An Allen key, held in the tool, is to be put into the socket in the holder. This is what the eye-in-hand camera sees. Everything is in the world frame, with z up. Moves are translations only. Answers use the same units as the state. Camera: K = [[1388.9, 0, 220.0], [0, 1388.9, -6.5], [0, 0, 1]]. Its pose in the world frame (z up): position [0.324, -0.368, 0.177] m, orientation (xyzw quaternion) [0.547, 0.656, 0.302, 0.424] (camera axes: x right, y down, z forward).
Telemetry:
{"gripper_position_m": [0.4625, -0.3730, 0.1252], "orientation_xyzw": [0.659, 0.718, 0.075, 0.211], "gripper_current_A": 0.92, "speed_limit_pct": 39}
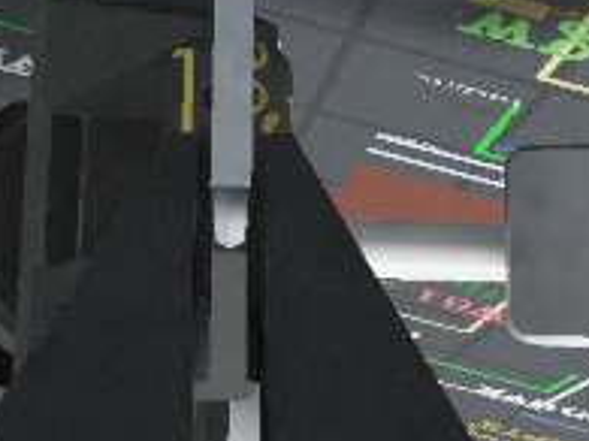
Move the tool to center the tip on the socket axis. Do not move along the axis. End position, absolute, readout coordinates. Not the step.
[0.4588, -0.3787, 0.1078]
